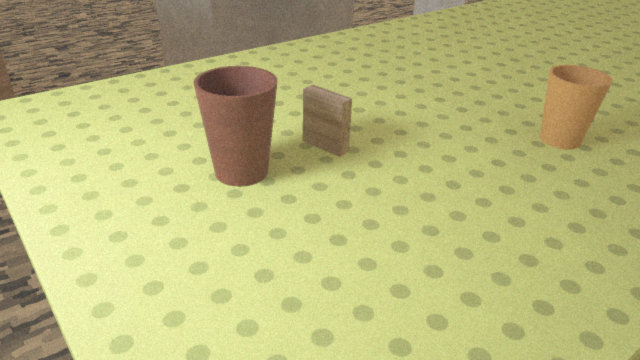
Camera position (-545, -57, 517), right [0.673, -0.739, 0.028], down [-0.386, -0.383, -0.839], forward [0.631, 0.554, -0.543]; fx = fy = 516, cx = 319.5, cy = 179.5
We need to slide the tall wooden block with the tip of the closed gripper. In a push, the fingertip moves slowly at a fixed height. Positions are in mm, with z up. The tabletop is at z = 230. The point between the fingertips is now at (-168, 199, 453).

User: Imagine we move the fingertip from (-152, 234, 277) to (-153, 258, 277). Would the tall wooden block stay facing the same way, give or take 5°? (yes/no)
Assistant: yes
